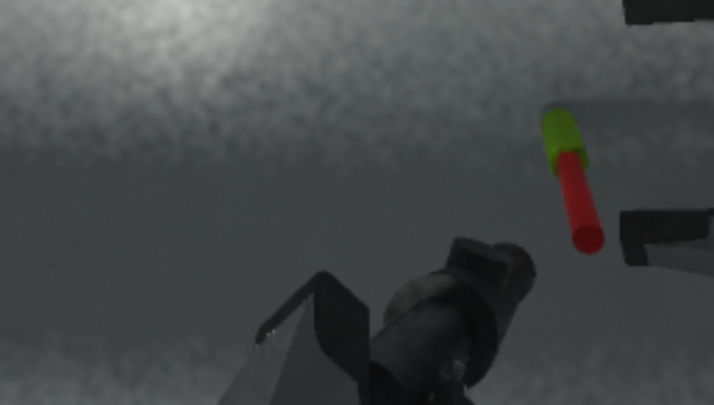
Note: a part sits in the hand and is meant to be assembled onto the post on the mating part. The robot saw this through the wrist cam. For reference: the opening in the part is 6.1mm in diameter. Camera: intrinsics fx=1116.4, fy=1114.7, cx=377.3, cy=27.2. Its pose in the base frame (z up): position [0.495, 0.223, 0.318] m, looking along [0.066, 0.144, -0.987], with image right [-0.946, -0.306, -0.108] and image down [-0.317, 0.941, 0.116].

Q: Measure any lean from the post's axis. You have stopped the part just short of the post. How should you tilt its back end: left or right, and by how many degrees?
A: Right, 8.9°
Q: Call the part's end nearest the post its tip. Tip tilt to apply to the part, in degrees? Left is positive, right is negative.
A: +8.9°
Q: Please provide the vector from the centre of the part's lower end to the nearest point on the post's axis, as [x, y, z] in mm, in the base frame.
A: [-13.3, -8.0, 0.0]
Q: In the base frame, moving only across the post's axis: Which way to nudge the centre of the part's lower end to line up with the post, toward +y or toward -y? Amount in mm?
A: -y, 8.0 mm
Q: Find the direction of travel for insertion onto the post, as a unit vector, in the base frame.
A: [0.00, 0.00, -1.00]
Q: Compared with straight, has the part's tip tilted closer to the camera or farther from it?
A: Farther from the camera.
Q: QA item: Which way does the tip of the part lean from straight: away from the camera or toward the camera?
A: The tip leans 10.8° away from the camera.
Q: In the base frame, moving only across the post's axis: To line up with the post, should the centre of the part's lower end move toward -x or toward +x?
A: -x
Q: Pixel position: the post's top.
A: (589,240)
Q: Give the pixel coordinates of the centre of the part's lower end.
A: (506,271)
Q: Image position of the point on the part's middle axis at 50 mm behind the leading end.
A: (442,331)
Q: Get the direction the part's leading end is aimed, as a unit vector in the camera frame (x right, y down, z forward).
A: [0.28, 0.05, 0.96]
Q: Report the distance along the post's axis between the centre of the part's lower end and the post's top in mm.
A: 8.9 mm
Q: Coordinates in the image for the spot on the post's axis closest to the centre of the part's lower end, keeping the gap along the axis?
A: (593,255)
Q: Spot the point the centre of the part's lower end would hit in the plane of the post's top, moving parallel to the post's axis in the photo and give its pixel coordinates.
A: (506,255)
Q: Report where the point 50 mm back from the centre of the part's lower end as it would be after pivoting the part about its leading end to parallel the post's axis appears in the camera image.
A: (508,395)
